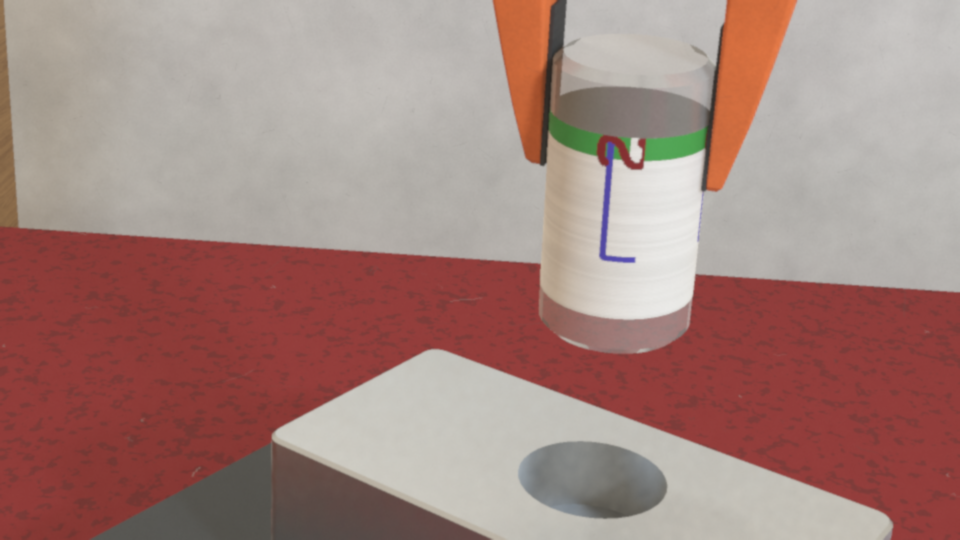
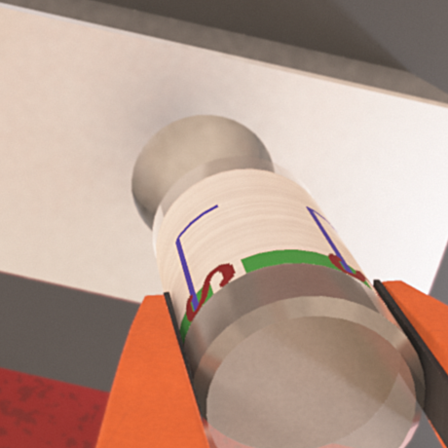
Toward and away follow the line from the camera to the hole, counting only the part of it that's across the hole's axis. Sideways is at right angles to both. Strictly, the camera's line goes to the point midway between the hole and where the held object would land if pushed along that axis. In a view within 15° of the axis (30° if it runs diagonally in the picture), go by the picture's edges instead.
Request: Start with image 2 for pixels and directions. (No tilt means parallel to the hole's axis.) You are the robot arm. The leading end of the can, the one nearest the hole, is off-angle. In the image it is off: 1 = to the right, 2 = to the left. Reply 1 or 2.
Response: 1

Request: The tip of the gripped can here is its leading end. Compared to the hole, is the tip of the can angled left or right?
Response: Right.

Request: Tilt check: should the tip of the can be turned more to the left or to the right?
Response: left

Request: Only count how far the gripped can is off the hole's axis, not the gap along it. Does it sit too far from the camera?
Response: No.

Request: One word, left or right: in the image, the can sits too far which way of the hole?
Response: right

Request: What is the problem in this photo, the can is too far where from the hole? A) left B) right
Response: B

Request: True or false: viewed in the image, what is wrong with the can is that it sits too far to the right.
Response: True

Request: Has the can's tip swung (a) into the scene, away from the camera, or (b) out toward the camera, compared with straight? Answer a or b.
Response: b

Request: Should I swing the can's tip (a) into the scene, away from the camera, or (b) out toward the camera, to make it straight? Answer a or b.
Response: a

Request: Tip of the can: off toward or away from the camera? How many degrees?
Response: Toward, 3°
